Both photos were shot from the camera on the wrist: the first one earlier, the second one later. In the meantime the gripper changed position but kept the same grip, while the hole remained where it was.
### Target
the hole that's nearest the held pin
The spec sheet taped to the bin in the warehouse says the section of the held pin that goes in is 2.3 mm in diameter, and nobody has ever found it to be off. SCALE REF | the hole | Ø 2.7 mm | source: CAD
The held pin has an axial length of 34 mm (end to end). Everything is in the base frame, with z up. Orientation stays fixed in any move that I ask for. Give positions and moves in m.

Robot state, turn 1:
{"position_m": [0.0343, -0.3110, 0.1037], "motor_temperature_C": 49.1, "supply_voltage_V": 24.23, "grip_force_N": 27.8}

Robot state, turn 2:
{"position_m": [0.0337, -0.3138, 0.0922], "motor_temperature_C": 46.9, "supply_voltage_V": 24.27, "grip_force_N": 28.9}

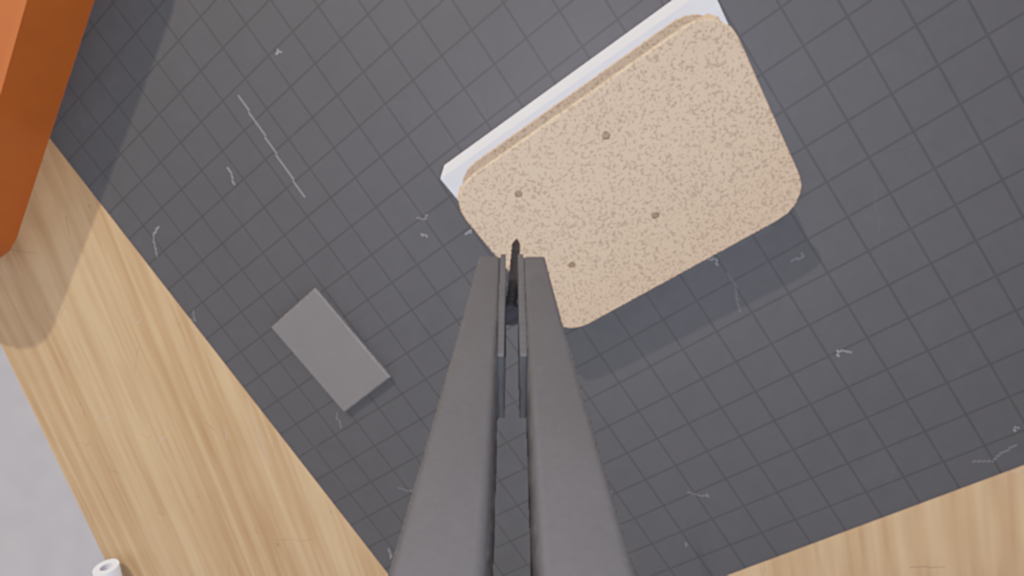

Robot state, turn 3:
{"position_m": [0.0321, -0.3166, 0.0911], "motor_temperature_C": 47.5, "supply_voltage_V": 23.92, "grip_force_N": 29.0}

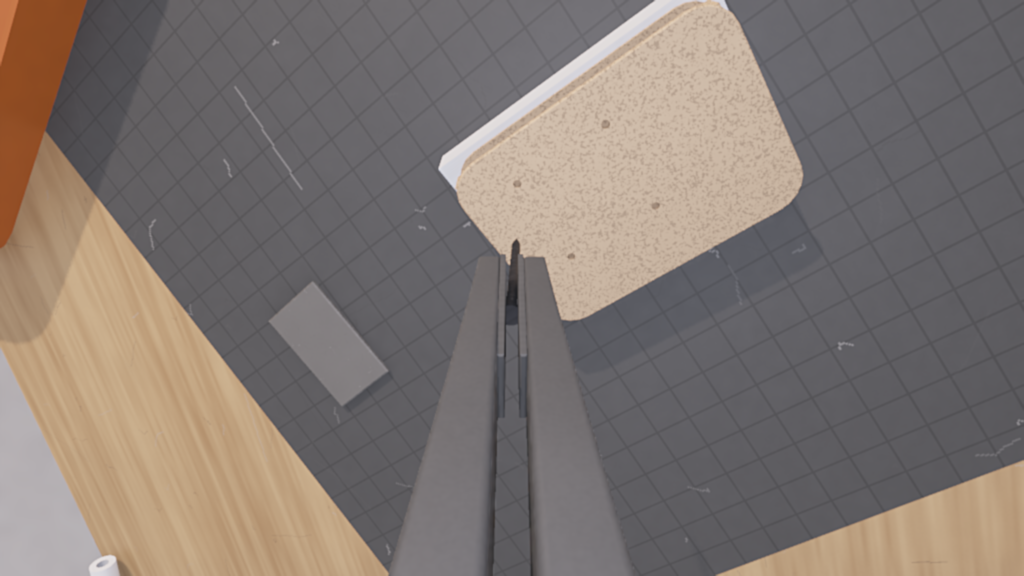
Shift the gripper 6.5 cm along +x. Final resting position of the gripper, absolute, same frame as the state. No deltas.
[0.0971, -0.3166, 0.0911]
